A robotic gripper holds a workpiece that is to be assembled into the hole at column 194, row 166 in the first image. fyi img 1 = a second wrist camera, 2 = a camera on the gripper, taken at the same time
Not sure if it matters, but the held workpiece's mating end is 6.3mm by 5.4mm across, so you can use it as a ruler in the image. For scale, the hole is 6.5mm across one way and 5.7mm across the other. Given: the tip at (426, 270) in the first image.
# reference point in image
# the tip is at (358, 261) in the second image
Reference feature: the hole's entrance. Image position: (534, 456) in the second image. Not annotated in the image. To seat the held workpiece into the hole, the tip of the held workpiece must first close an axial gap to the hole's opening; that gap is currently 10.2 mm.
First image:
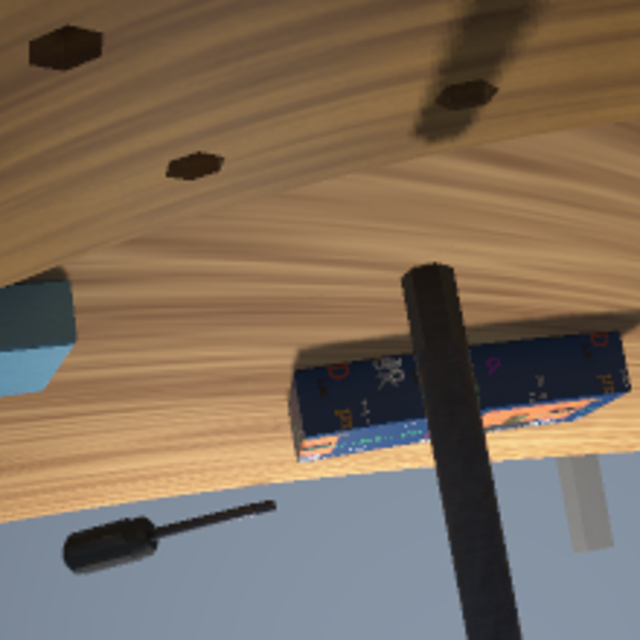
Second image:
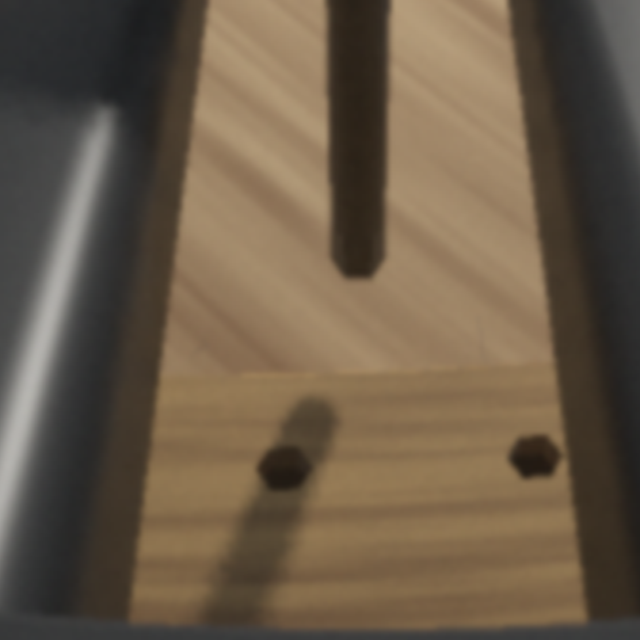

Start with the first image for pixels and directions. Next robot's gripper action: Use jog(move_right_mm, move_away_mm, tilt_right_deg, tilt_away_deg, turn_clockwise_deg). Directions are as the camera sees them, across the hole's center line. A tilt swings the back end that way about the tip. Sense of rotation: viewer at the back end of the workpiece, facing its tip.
jog(-22.6, -17.8, 0, 0, -2)
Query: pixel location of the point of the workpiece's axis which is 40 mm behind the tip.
(488, 605)
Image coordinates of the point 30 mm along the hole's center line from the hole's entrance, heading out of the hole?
(236, 447)
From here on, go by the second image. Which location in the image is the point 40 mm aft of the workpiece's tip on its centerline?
(358, 55)
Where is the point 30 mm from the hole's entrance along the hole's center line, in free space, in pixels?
(557, 336)
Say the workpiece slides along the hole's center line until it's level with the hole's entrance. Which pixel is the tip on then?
(358, 303)
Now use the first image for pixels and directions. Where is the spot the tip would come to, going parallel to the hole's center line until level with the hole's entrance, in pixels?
(411, 193)
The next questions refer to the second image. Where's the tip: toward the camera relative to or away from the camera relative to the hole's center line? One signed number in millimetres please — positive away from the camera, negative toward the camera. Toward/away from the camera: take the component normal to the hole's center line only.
+19
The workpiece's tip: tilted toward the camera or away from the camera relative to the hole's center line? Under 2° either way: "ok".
ok
